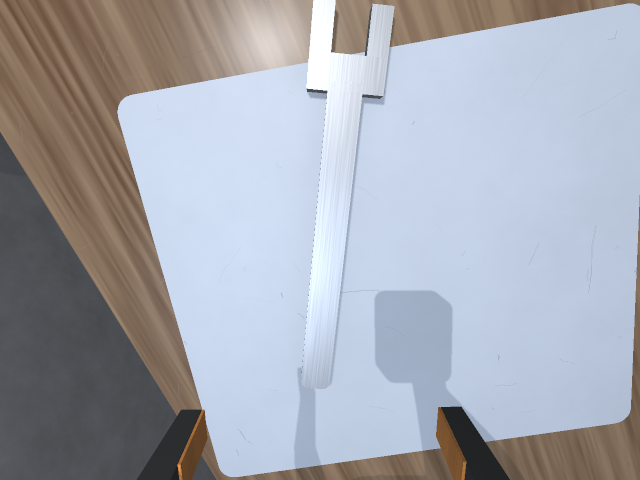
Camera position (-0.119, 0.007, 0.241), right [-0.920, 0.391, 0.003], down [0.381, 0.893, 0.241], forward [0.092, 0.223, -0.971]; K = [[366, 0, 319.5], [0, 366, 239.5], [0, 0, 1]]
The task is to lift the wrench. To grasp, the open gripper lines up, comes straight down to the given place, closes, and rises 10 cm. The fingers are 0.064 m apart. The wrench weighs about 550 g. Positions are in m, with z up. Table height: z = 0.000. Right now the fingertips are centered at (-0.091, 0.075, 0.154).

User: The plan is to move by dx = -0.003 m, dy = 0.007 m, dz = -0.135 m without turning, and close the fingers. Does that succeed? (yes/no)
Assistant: no
